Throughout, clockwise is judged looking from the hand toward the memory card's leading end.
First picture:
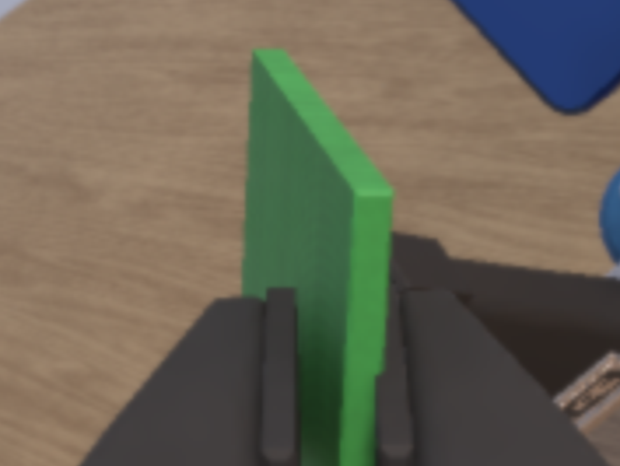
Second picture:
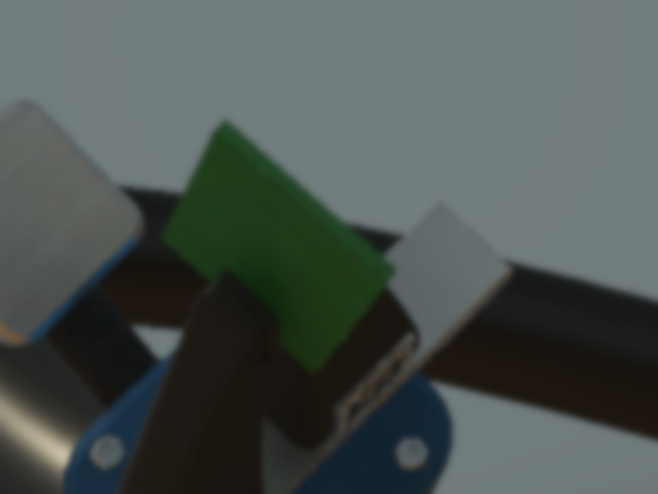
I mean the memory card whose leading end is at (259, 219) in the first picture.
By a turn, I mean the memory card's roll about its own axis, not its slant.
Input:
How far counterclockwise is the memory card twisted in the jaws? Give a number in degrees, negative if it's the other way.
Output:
-5
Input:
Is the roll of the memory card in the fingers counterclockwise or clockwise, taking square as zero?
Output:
clockwise
